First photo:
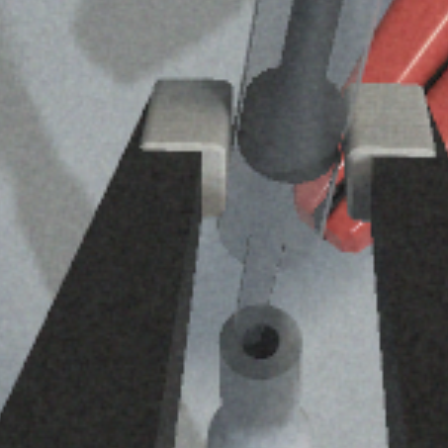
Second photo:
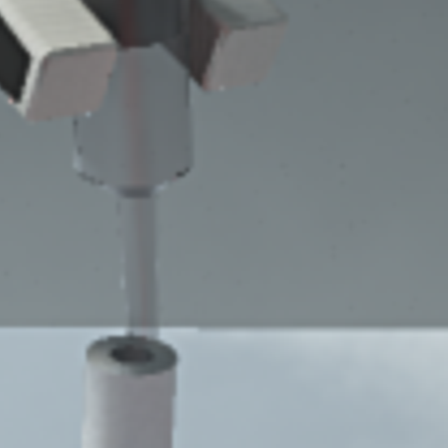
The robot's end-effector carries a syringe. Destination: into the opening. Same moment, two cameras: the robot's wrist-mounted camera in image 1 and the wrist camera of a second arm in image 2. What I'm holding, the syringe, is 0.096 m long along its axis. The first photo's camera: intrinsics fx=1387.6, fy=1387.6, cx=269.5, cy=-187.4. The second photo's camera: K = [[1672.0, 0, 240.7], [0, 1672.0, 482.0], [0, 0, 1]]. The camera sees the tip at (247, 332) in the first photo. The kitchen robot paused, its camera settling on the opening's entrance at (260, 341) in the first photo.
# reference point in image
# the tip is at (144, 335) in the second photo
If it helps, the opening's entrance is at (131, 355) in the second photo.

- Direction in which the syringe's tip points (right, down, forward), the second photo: [0.01, 0.81, 0.58]
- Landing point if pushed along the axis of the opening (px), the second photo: (143, 351)
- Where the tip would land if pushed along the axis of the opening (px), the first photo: (247, 341)
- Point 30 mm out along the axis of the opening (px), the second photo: (145, 86)
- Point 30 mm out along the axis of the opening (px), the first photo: (261, 181)
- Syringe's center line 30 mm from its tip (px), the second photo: (129, 73)
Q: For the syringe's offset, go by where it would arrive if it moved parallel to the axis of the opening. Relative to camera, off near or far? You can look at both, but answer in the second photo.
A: Far
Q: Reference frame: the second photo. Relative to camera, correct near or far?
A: Near
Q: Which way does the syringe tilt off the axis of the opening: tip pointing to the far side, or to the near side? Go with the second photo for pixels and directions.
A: Far side
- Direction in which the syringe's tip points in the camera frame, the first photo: [-0.13, 0.80, 0.59]
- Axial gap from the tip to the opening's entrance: 1.9 mm
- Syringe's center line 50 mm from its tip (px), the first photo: (309, 39)
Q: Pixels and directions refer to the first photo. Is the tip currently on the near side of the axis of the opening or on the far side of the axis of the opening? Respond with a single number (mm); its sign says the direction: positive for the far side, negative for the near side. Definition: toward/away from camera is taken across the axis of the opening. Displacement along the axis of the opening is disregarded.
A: -0.1
